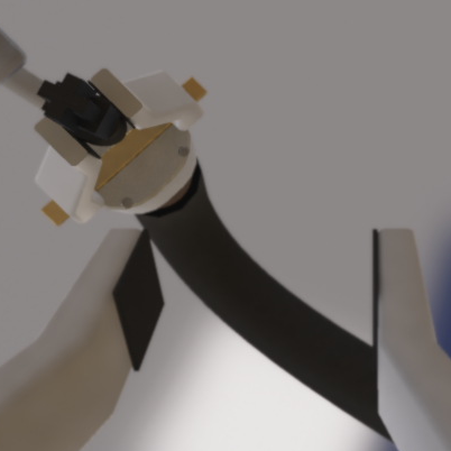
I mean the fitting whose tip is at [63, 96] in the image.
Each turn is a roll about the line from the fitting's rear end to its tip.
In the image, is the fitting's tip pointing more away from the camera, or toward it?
Toward
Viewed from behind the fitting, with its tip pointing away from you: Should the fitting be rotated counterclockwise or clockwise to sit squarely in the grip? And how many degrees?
20 deg counterclockwise
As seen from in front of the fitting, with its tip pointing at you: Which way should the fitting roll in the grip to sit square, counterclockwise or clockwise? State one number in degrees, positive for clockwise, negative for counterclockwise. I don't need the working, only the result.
20
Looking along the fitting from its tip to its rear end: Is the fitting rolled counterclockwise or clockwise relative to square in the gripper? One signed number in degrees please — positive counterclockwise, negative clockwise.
20
